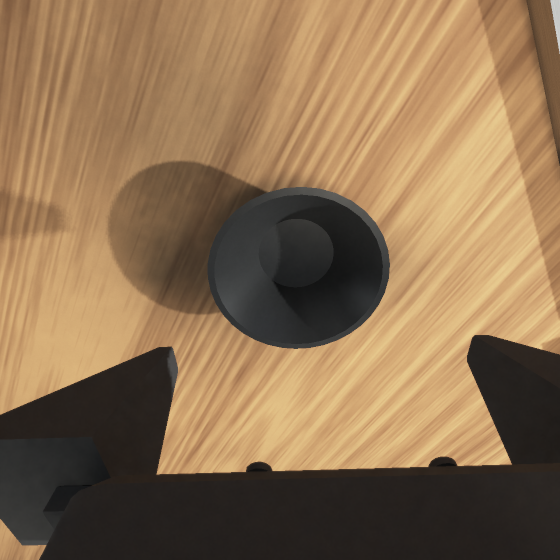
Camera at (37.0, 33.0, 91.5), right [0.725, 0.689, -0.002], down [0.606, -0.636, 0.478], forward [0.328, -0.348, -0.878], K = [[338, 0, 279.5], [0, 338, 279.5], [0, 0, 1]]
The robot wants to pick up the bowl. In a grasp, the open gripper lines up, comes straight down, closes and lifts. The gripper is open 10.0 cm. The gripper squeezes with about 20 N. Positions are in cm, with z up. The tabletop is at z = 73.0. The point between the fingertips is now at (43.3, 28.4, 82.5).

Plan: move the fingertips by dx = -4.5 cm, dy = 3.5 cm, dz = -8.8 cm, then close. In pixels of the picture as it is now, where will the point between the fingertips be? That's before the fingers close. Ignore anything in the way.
(292, 143)

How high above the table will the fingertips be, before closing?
0.7 cm

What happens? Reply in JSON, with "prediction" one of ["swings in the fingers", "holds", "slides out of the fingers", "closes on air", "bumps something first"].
{"prediction": "closes on air"}

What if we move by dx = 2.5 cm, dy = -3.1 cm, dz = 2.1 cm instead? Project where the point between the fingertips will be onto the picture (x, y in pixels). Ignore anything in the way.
(312, 482)

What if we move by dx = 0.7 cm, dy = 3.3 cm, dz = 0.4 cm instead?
(418, 314)

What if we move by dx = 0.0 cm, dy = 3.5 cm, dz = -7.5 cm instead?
(355, 213)

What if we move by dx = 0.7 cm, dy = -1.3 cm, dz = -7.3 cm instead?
(297, 284)
